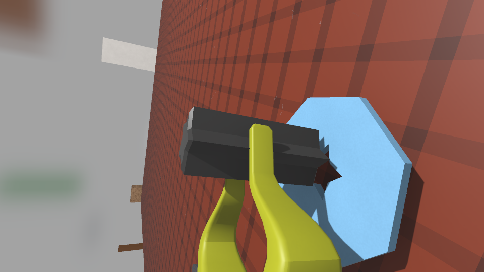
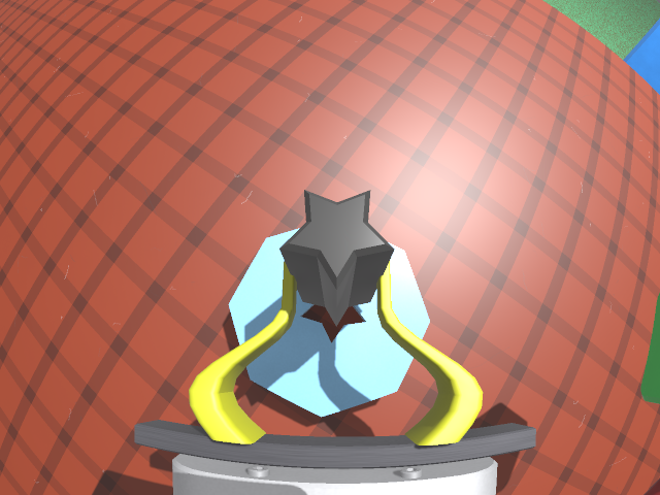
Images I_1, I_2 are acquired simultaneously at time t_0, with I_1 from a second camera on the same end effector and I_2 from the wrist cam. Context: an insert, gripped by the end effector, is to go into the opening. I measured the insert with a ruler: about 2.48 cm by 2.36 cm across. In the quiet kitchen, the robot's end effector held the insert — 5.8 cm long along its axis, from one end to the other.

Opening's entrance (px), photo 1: (318, 170)
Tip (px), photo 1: (312, 157)
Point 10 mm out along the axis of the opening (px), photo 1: (301, 170)
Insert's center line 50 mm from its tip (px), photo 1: (204, 142)
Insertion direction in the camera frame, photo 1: [0.90, 0.08, 0.43]
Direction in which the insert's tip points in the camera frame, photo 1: [0.92, 0.15, 0.35]
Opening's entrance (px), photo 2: (334, 308)
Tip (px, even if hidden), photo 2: (336, 292)
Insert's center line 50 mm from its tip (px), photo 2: (337, 242)
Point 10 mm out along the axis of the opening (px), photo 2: (335, 305)
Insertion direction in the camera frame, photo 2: [-0.04, 0.27, 0.96]
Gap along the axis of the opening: 3.4 mm
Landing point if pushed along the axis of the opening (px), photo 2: (336, 293)
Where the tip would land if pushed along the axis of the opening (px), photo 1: (317, 158)

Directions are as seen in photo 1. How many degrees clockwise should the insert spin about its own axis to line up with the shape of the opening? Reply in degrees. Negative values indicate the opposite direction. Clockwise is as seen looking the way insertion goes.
4

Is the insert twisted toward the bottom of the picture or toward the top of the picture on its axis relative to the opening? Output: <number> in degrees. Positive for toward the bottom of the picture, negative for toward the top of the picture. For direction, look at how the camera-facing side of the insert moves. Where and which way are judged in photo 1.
-4

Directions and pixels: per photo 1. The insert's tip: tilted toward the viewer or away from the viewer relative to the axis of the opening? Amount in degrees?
Toward, 4°

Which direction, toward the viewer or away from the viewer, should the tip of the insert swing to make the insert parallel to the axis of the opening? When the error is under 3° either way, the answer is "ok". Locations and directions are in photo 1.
Away

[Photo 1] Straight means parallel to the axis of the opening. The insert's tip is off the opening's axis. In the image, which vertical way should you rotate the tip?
Up

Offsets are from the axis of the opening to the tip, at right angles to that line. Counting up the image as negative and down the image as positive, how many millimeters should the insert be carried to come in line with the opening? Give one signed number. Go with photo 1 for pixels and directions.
+5.7 mm

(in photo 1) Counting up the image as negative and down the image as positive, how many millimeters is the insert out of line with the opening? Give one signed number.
-5.7 mm

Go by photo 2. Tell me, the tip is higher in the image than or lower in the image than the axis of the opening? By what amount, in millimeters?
Higher, 5.7 mm

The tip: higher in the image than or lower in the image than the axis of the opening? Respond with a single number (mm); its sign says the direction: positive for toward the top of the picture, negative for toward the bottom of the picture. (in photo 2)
5.7
